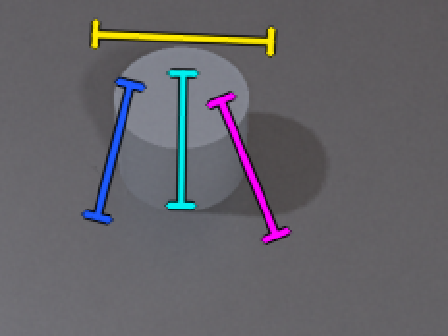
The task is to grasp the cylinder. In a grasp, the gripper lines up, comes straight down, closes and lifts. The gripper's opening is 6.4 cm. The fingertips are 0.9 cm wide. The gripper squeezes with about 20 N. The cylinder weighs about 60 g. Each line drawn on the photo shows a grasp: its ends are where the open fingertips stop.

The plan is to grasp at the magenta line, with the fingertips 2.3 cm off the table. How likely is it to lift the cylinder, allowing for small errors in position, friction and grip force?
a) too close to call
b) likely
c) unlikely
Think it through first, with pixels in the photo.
Open fingertips: (220, 100) and (275, 235)
Way in: a finger hits the cylinder at (211, 77).
Answer: c
